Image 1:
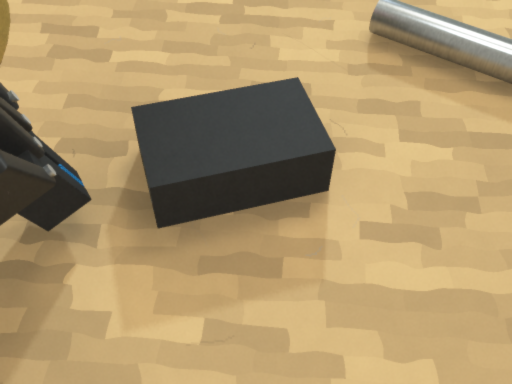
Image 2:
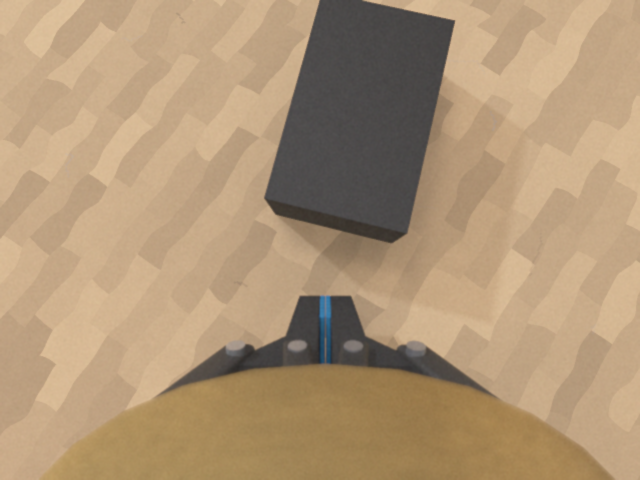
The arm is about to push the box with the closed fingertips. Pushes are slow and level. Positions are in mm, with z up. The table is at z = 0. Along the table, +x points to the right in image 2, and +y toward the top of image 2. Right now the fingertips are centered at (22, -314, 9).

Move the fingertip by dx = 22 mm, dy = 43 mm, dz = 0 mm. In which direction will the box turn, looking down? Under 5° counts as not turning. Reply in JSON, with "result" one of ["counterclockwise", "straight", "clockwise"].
{"result": "counterclockwise"}

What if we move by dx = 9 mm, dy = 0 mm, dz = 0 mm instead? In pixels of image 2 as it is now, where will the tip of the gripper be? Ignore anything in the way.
(349, 323)

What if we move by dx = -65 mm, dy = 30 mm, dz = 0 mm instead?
(150, 240)
